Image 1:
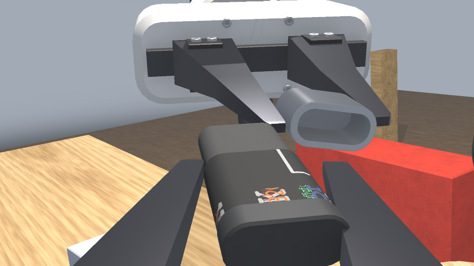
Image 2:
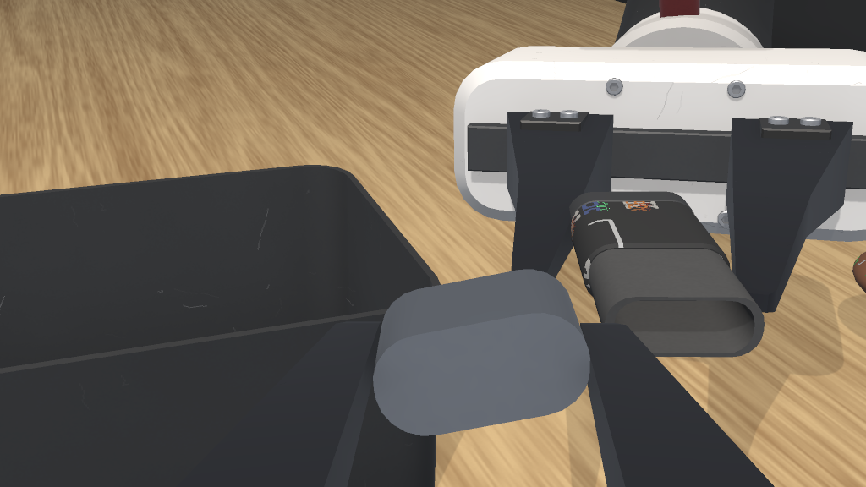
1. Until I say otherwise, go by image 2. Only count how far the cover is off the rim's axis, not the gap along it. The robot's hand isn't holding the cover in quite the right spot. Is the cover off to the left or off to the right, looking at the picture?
It's off to the left.
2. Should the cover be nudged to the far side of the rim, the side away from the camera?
Yes
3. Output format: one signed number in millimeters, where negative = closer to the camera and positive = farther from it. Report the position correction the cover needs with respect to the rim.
9.0
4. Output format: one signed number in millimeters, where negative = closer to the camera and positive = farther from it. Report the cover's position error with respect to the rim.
-9.0
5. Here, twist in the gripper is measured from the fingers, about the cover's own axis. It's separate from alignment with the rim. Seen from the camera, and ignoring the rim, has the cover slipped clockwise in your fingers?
No
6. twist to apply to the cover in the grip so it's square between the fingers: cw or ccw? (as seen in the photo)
cw
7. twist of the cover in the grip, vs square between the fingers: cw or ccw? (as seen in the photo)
ccw
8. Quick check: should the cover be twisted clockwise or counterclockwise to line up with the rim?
clockwise
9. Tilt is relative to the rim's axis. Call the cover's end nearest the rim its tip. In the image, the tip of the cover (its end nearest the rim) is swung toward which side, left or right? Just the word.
left
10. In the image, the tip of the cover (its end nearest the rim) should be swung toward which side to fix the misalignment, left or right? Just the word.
right
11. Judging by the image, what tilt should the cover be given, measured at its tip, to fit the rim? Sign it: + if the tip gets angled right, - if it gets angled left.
2°
